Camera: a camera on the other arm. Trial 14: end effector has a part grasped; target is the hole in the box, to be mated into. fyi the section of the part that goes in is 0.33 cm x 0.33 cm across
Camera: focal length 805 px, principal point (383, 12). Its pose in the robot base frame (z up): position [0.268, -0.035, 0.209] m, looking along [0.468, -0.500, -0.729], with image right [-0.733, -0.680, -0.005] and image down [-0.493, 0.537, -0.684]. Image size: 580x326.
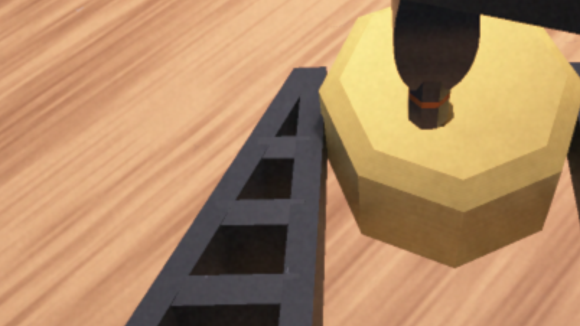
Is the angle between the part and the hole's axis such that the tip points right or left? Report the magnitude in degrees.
0 degrees
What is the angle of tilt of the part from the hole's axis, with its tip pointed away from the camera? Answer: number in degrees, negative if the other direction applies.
0
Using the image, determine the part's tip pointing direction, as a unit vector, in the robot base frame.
[0.04, -0.03, -1.00]
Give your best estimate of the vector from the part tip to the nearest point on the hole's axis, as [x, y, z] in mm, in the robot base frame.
[5.0, -7.8, 0.5]
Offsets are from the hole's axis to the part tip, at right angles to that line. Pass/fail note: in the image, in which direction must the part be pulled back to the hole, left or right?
Right
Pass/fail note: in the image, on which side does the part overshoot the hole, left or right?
Left
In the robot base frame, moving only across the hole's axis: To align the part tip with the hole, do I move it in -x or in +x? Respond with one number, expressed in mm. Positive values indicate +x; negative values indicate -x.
5.0
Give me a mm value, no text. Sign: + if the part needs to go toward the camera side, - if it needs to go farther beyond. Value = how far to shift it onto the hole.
-9.2
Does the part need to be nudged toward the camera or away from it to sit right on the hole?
Away from it
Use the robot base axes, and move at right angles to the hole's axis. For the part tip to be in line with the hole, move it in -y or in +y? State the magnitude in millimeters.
7.8 mm -y
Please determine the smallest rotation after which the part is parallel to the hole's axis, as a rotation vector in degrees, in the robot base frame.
[0, 0, 0]
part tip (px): (427, 113)
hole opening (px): (435, 111)
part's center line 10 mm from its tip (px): (432, 39)
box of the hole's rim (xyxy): [416, 96, 453, 127]
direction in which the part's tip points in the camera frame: [0.00, 0.65, 0.76]
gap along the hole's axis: 13.6 mm
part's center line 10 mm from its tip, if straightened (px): (432, 40)
